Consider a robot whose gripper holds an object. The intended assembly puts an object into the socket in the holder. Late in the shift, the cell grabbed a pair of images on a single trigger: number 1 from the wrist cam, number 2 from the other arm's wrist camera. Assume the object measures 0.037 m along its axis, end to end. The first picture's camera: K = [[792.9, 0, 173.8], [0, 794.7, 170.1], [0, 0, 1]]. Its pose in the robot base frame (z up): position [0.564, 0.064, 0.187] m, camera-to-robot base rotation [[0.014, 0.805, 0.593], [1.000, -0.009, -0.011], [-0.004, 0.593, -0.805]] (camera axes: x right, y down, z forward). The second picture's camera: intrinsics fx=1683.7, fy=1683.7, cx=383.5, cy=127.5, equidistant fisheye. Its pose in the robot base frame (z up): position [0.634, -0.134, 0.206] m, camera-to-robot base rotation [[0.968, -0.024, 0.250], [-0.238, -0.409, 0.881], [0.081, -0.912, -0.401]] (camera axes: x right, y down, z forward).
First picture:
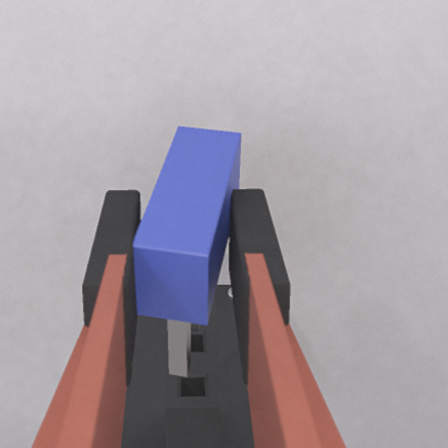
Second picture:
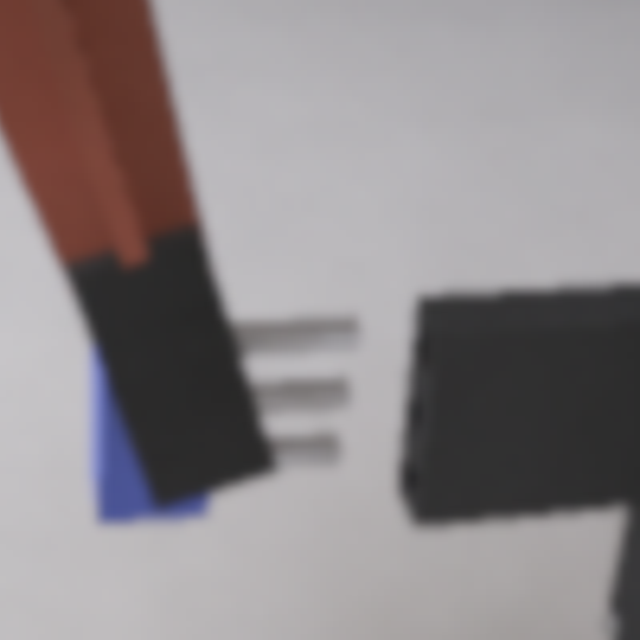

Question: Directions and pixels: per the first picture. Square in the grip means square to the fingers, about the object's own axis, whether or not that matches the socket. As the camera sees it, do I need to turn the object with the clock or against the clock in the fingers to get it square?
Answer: against

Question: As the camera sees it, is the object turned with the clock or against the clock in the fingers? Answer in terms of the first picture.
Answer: with

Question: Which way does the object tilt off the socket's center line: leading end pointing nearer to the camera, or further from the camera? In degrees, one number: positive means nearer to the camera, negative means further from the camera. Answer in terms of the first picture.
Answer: 0

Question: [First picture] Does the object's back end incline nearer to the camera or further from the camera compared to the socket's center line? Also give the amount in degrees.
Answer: 0°

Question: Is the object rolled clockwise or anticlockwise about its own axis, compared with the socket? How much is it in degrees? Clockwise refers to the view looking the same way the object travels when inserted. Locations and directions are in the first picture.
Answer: 12° clockwise

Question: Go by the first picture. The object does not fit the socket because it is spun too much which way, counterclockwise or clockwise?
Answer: clockwise

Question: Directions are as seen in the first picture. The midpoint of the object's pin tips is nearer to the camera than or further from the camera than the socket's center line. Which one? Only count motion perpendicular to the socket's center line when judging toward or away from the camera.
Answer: Nearer

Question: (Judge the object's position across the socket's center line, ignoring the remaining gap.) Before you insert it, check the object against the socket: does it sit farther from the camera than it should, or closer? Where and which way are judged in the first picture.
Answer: Closer

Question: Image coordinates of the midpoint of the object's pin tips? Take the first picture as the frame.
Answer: (191, 323)

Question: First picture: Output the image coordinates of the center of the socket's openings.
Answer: (191, 341)

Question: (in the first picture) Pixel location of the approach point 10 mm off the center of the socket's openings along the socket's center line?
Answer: (191, 309)

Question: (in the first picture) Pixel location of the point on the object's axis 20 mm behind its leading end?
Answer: (191, 253)

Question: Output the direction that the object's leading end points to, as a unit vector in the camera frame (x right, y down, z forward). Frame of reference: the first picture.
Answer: [0.01, 0.81, 0.59]

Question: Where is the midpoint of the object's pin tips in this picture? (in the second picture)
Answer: (348, 392)

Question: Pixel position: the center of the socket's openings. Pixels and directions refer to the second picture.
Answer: (415, 414)

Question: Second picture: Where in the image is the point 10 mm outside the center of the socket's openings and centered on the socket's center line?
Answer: (349, 418)

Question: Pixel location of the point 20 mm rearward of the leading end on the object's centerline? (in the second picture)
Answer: (212, 400)

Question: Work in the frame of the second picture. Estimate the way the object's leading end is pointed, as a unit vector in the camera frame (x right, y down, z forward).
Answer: [0.97, -0.02, 0.25]

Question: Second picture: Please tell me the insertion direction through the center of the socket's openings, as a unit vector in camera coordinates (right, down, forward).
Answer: [0.97, -0.02, 0.25]

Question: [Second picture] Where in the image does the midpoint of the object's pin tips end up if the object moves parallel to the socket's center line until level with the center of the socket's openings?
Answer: (418, 388)

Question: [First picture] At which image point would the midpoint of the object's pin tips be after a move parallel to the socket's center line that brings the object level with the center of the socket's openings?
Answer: (191, 357)

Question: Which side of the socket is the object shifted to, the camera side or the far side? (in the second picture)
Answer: The camera side, 2.7 mm.

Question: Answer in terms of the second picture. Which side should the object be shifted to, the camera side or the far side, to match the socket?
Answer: The far side, 2.7 mm.
